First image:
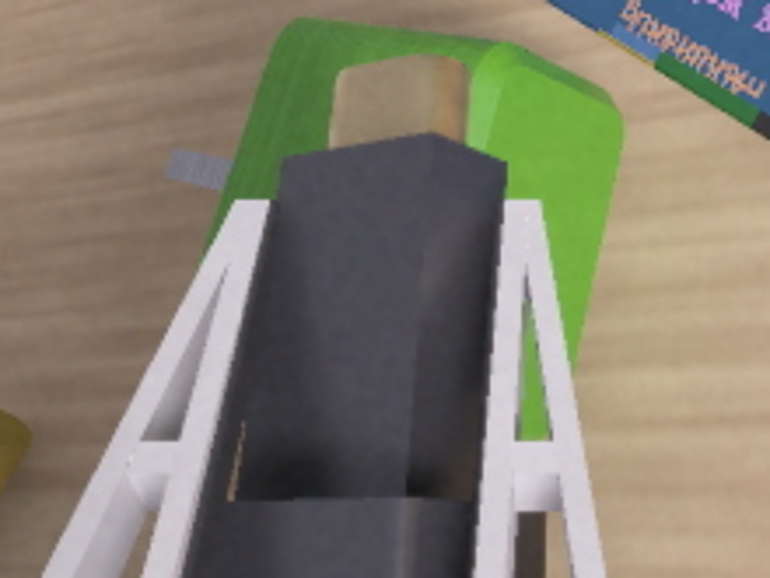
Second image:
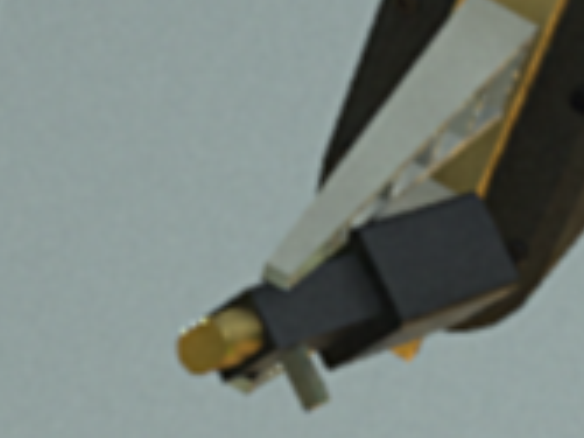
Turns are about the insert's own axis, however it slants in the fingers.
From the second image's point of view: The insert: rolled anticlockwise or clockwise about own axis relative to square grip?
Clockwise
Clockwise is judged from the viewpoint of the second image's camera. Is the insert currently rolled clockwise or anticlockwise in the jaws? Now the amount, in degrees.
Clockwise, 29°
